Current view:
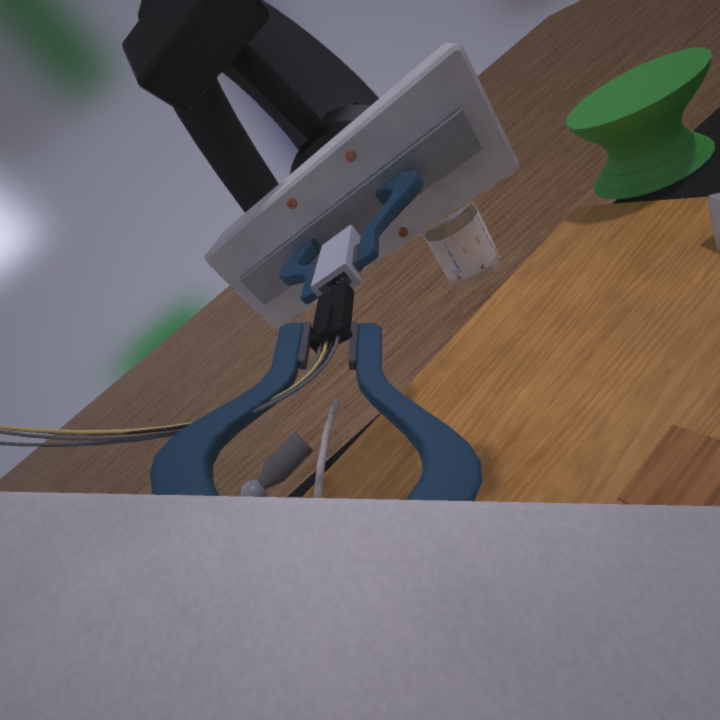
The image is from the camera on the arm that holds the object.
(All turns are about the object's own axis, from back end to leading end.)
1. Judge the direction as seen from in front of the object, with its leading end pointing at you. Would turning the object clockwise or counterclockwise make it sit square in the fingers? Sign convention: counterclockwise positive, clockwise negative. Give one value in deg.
32
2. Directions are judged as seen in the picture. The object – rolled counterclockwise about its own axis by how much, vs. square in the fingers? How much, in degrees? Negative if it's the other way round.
32
